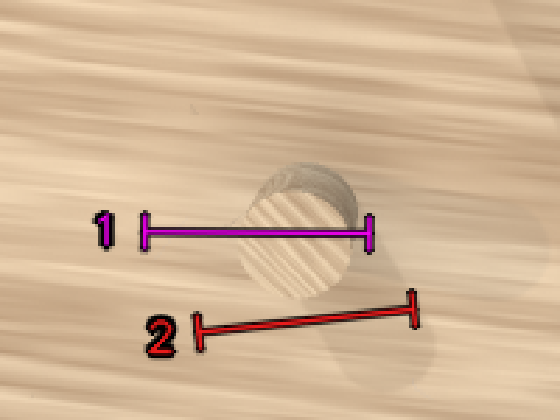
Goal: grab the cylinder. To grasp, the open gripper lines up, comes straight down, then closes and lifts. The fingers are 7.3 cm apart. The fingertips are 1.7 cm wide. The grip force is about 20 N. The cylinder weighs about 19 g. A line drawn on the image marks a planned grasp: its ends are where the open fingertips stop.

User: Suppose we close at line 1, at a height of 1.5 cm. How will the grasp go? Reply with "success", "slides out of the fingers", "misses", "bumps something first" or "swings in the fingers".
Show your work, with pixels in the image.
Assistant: Open fingertips: [144, 231] and [369, 233]
Way in: clear.
The fingers overlap it by 1.7 cm from their tips.
Width at the pads: 3.4 cm
Once gripped, the pads press on it head-on.
Weight: about 19 g
Center of mass: [300, 228], 0.2 cm horizontally from the middle of where it's gripped
The pads can hold that.
Answer: success
